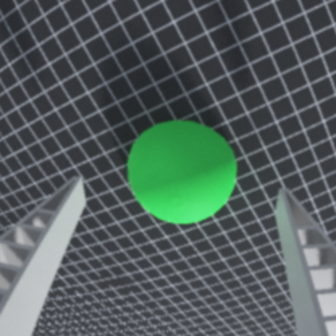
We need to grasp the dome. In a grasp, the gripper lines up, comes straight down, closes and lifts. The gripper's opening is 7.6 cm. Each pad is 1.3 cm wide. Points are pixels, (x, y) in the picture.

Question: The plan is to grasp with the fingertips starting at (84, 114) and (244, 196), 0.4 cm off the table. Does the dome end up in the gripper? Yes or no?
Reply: Yes
